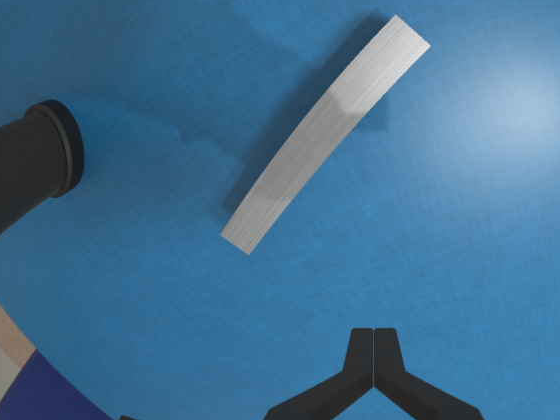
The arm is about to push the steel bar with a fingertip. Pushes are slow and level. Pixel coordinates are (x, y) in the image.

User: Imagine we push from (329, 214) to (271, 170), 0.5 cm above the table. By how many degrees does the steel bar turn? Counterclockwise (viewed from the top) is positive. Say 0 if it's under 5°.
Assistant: -24

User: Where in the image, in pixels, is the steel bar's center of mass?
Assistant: (312, 141)
